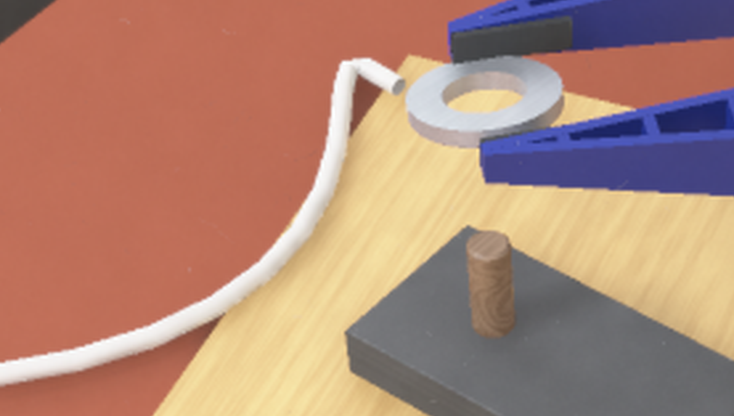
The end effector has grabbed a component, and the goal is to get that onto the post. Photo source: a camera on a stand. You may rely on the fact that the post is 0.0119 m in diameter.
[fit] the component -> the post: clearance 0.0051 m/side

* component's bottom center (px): (486, 109)
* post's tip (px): (488, 242)
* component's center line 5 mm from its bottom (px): (484, 92)
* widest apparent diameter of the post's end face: 37 px
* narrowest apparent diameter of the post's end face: 25 px
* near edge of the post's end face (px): (489, 255)
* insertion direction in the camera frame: [0.01, 0.72, 0.69]
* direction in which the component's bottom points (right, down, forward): [0.07, 0.84, 0.54]
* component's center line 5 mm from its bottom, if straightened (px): (485, 94)
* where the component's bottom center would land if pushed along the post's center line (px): (494, 230)
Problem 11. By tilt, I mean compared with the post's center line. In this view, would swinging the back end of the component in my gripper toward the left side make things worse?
Yes
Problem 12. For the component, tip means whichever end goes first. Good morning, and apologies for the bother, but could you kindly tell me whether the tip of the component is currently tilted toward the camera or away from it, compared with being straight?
Toward
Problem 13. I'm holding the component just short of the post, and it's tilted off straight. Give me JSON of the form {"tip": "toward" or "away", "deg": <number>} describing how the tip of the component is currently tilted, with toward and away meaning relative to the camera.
{"tip": "toward", "deg": 12}
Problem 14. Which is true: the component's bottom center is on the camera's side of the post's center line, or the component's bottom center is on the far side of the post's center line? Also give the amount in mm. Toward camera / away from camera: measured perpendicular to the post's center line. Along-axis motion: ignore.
far side, 5 mm
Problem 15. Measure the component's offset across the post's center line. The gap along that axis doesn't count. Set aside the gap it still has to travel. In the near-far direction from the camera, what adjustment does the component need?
Move it nearer the camera.
